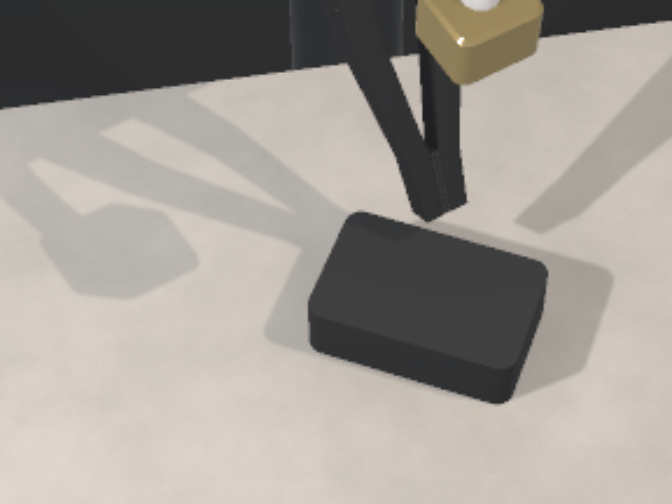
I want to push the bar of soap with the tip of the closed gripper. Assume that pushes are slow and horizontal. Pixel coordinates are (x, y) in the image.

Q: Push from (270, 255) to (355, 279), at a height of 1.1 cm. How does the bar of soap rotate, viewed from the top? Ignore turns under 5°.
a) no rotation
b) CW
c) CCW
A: a
